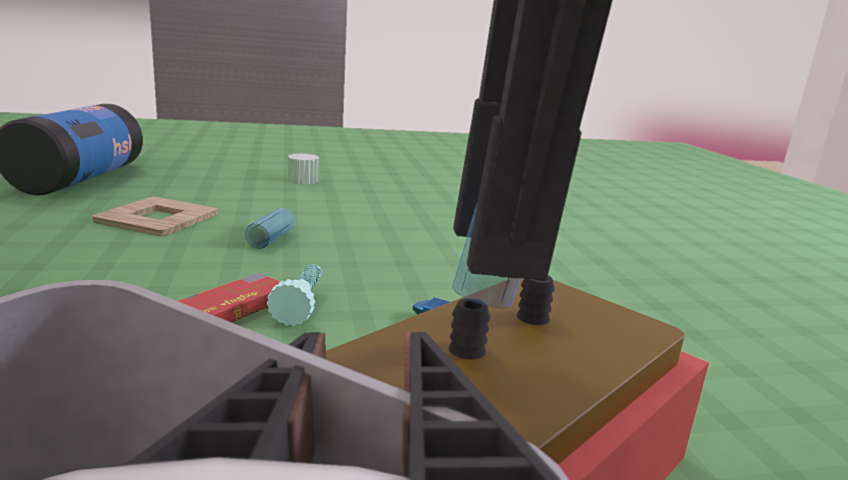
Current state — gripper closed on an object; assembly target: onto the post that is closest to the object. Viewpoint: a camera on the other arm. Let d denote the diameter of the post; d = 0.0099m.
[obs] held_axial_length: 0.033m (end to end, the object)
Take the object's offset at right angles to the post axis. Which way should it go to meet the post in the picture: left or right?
Left
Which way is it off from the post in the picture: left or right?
Right
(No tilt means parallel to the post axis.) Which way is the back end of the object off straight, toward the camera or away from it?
Away from the camera, by 8°.
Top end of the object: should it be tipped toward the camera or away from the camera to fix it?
toward
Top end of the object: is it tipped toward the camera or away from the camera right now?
away
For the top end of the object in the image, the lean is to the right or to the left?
right
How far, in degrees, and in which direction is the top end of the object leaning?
10° to the right
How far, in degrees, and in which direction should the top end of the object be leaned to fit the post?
10° to the left
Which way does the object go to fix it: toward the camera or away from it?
Away from the camera, 4.9 mm.
